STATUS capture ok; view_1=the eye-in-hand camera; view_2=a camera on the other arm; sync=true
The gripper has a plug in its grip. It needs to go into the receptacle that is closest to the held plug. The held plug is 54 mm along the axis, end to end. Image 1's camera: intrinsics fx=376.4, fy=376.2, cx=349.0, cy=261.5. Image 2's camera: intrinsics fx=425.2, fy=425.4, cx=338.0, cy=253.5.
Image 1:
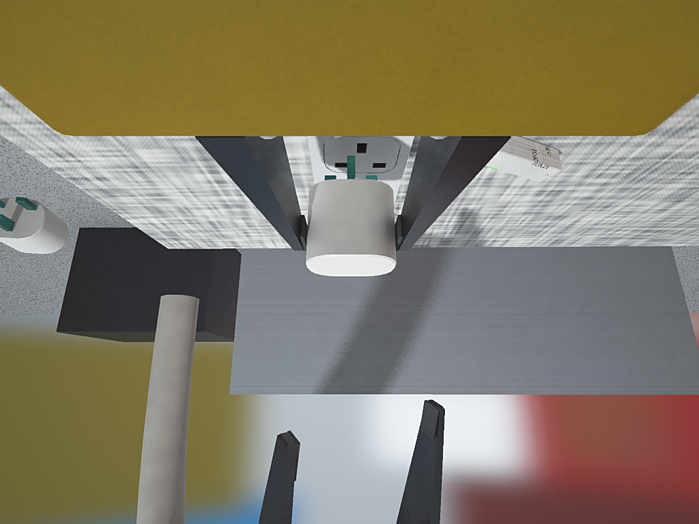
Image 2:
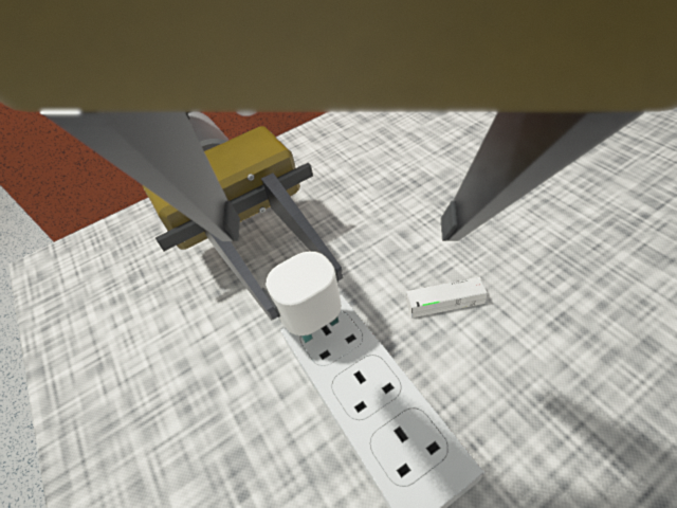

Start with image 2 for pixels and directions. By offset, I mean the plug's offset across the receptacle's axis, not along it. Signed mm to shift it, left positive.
-8.6 mm
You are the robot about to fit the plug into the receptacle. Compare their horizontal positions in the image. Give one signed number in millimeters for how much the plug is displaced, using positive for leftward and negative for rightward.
+8.6 mm
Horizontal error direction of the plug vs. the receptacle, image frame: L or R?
L
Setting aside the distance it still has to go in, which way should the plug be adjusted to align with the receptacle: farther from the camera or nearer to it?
Nearer
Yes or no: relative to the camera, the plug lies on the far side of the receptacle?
Yes
